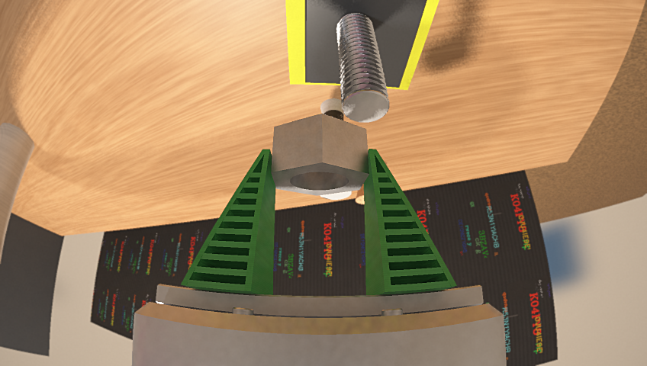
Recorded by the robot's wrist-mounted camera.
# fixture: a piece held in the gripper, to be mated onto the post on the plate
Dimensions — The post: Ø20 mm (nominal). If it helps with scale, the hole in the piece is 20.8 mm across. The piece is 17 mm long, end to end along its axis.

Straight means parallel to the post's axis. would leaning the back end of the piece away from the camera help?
no
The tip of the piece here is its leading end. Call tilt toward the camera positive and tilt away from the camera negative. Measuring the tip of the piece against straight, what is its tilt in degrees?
+9°
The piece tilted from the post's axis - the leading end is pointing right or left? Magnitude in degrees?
Right, 1°
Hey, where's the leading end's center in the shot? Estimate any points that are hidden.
[319, 138]
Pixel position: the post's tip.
[366, 108]
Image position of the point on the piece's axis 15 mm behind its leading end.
[319, 176]
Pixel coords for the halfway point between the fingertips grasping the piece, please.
[319, 161]
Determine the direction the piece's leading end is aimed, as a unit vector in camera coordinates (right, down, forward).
[-0.01, -0.95, 0.31]
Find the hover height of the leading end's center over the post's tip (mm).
13.9 mm
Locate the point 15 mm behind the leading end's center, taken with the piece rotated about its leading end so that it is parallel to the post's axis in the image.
[318, 173]
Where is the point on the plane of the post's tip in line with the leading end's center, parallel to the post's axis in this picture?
[319, 110]
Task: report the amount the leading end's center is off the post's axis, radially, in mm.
18.6 mm
